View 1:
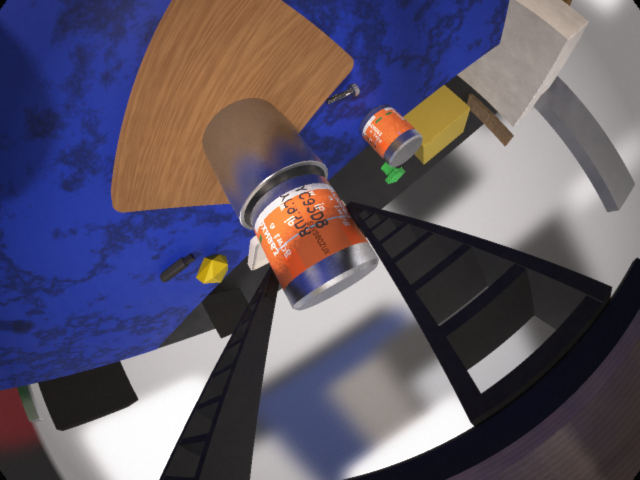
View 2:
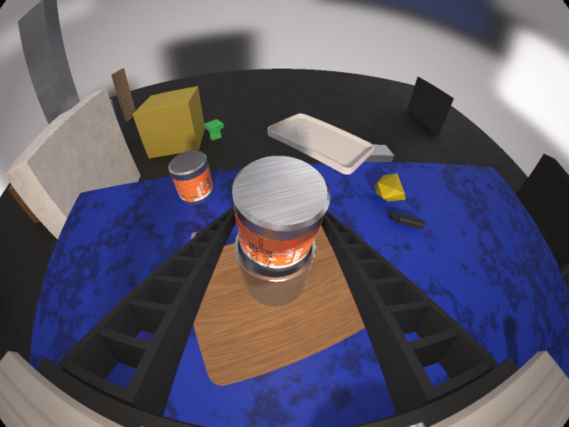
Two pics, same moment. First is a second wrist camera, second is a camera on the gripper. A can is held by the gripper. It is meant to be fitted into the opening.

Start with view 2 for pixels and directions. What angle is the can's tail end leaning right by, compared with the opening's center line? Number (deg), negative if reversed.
3
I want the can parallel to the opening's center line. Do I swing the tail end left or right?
left
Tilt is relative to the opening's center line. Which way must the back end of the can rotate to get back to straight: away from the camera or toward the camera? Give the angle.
Away from the camera, 5°
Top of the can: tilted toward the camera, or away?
Toward
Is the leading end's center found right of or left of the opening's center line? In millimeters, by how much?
left, 0.1 mm
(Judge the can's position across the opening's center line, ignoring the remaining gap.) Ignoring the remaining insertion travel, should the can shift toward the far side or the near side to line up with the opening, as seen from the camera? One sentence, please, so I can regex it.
It should shift toward the near side.
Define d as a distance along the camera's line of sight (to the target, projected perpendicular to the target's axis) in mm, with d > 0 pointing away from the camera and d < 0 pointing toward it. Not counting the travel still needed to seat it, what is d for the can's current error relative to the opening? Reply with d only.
1.6
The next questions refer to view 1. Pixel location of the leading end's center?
(289, 202)
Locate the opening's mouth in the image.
(286, 199)
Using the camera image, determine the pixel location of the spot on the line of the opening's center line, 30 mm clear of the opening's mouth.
(315, 241)
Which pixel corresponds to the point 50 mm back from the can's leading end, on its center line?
(333, 279)
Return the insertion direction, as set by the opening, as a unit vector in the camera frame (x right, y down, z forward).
[-0.55, -0.80, 0.24]
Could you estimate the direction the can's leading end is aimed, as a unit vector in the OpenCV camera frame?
[-0.48, -0.82, 0.31]
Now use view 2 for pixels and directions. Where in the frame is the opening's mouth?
(275, 243)
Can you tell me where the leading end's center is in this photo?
(275, 239)
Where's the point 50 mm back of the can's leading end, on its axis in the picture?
(281, 192)
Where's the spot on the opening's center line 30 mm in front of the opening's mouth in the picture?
(275, 216)
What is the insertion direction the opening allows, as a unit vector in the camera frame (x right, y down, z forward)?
[-0.04, 0.64, 0.77]
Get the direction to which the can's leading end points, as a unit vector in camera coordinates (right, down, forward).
[-0.10, 0.57, 0.81]
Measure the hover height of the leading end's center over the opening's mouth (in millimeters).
2.5 mm
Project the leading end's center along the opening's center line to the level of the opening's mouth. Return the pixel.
(275, 241)
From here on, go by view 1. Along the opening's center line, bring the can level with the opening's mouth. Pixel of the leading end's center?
(287, 199)
